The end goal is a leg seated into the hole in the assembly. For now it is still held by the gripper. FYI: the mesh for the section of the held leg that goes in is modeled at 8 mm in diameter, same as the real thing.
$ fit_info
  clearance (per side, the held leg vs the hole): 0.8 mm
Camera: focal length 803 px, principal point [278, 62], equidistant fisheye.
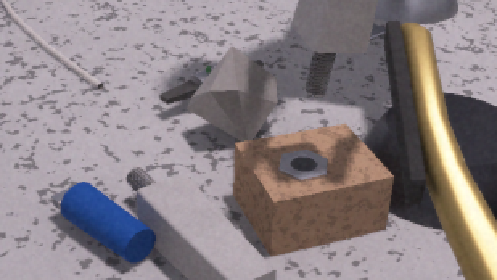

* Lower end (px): [314, 91]
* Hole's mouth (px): [303, 163]
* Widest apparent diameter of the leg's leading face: 22 px
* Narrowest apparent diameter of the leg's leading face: 10 px
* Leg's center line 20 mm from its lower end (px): [328, 40]
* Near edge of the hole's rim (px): [303, 170]
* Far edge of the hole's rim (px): [304, 155]
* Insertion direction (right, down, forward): [-0.05, 0.89, 0.45]
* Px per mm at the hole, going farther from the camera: 1.6
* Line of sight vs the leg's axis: 62°
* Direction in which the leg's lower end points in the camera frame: [-0.20, 0.87, 0.45]
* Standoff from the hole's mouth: 25.8 mm
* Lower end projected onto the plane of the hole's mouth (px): [309, 153]
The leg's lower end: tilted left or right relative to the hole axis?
Left
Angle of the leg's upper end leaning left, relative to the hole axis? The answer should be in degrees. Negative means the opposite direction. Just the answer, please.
-9
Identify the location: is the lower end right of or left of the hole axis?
Right
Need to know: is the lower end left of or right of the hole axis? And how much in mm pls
1.7 mm right
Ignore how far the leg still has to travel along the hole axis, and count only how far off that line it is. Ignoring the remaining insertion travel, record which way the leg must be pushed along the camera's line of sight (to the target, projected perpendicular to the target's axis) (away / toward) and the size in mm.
Toward, 6.5 mm
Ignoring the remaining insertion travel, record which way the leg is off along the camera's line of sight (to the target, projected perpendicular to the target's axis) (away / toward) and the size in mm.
Away, 6.5 mm
